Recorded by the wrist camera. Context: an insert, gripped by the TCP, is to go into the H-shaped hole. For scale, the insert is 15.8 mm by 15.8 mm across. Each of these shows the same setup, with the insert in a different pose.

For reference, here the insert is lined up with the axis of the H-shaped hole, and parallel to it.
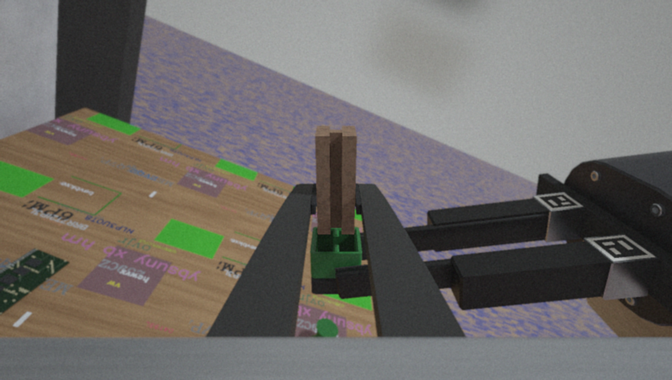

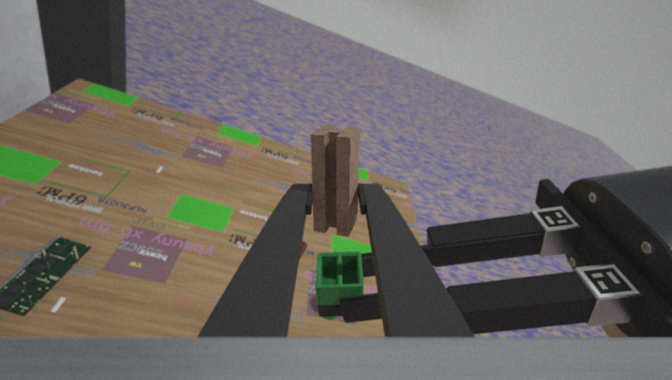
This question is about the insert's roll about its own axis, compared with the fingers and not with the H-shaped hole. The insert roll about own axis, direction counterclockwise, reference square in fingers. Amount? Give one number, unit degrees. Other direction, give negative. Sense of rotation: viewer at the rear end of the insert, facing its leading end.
-17

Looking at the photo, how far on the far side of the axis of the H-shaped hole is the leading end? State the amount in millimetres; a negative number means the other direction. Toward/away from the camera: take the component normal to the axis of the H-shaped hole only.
2.3

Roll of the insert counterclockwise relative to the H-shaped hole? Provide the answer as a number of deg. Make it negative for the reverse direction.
-17

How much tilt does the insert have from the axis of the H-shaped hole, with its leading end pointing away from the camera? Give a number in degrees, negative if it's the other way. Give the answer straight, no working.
-10
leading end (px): (336, 225)
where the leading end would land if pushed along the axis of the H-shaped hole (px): (338, 264)

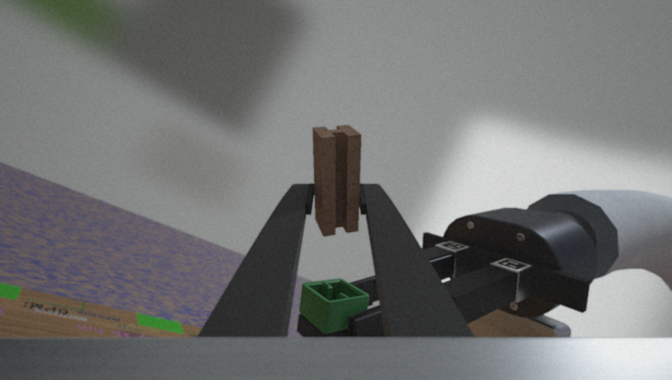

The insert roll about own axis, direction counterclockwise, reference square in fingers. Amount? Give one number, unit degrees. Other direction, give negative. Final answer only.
16

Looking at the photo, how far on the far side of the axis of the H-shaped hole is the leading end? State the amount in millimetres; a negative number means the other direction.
3.7

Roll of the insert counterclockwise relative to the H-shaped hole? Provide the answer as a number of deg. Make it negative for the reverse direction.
-18

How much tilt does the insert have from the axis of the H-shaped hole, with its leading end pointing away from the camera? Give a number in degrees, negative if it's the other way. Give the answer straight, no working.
21
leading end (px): (336, 225)
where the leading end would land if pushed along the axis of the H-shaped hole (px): (328, 285)

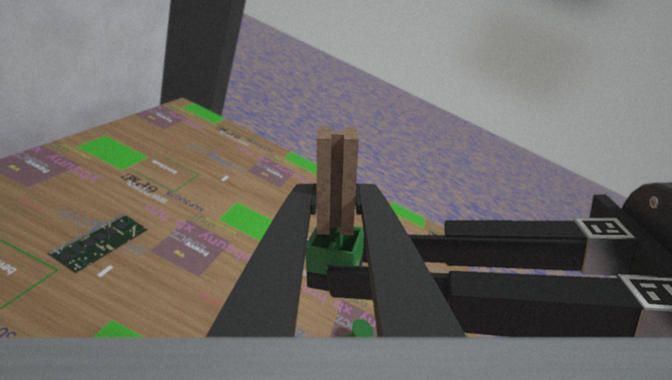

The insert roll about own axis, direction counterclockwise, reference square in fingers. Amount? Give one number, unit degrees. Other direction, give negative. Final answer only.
0

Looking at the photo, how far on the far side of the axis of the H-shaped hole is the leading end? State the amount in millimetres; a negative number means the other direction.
1.7

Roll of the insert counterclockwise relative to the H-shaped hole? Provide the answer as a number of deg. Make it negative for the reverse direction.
14

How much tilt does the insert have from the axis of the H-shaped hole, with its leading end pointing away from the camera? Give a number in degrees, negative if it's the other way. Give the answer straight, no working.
3
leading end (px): (335, 224)
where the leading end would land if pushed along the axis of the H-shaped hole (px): (335, 234)

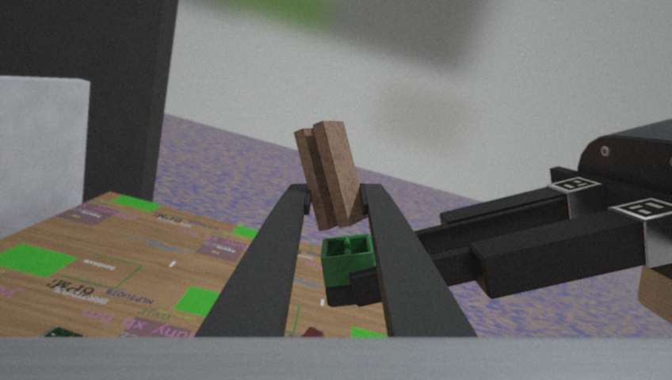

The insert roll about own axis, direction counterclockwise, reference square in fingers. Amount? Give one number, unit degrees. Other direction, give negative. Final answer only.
-33

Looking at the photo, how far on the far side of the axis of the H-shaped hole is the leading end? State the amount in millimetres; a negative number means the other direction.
-2.0

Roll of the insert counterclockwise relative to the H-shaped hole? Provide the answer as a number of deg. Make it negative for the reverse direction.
-30

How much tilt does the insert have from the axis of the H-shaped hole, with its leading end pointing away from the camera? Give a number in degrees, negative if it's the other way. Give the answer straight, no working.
-12
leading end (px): (343, 224)
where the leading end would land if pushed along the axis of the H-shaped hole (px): (346, 246)

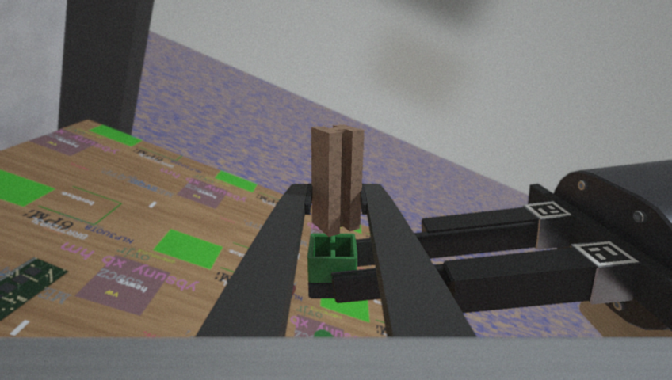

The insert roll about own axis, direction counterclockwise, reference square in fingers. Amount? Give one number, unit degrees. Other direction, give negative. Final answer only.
29

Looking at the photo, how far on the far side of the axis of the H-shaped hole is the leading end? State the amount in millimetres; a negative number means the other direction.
-5.0

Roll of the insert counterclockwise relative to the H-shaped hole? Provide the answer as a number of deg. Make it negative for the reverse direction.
29

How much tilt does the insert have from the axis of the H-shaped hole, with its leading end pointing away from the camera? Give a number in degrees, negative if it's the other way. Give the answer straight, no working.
-3
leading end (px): (335, 225)
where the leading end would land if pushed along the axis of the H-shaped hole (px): (335, 250)

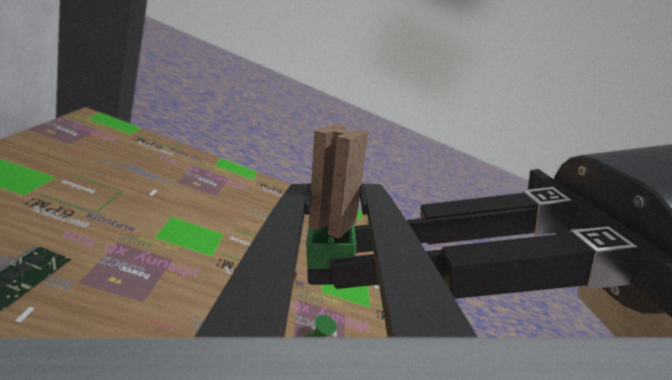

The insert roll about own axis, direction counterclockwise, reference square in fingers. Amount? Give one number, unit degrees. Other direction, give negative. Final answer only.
-31

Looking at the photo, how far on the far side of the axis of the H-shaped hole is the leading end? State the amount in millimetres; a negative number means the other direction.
-6.0

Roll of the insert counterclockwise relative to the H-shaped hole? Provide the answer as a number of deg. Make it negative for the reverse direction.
-31

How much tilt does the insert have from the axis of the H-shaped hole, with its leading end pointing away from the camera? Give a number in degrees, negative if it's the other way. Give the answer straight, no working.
0
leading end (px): (332, 224)
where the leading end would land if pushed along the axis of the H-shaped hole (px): (332, 238)
